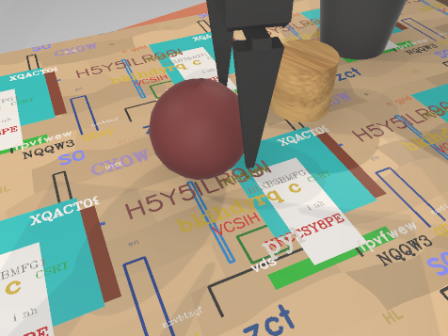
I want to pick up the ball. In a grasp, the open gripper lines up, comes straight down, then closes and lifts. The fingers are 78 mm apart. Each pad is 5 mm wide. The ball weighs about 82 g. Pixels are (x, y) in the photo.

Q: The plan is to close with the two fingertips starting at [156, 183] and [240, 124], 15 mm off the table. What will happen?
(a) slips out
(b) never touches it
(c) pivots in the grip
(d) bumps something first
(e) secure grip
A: e
